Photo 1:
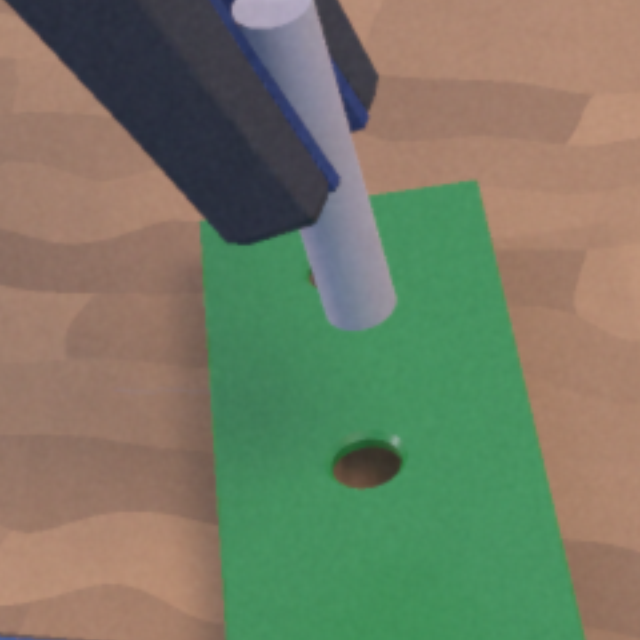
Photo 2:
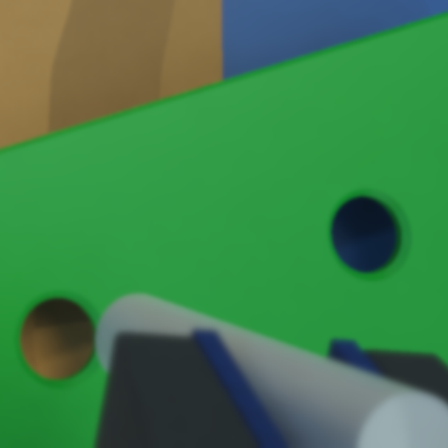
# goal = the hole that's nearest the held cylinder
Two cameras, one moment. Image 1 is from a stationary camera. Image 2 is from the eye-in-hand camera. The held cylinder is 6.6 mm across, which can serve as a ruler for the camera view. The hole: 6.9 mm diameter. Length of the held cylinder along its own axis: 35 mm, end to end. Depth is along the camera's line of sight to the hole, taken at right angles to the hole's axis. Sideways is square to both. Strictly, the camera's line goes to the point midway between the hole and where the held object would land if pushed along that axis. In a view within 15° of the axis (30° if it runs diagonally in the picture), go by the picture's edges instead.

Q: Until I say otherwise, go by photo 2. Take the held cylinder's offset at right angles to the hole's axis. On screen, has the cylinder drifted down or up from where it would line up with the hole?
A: Up

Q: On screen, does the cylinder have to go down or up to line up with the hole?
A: Down

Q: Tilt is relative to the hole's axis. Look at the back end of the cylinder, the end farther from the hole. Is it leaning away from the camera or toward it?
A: Away

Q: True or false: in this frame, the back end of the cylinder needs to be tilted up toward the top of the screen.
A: True
